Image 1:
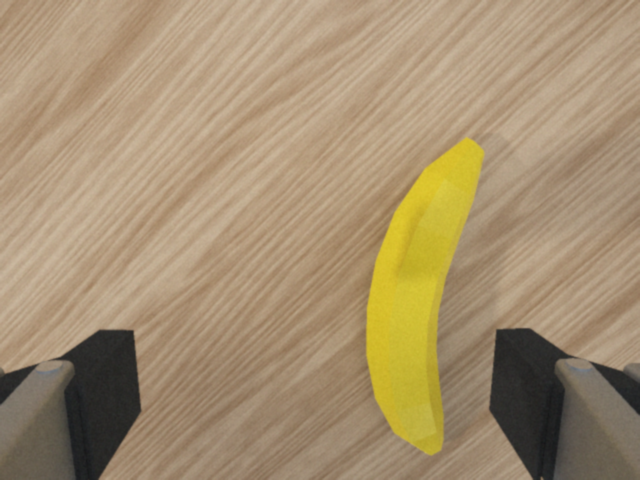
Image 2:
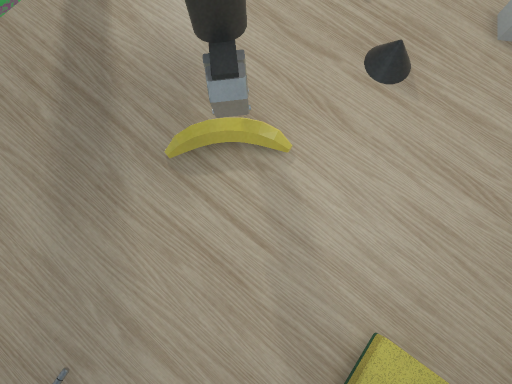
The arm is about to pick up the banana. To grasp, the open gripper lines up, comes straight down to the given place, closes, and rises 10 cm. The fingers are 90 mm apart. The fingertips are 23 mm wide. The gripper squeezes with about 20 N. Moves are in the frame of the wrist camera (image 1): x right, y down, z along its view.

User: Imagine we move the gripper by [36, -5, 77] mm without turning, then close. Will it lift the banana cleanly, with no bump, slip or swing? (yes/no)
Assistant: yes
